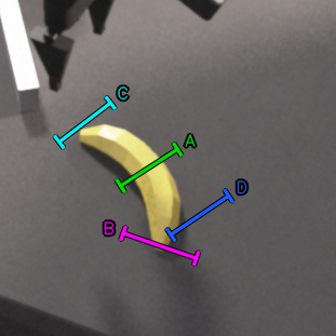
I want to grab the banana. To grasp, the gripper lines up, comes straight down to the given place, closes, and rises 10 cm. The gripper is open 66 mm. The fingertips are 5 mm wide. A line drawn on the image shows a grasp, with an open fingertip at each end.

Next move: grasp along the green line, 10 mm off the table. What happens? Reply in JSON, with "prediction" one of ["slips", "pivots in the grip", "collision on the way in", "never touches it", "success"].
{"prediction": "success"}
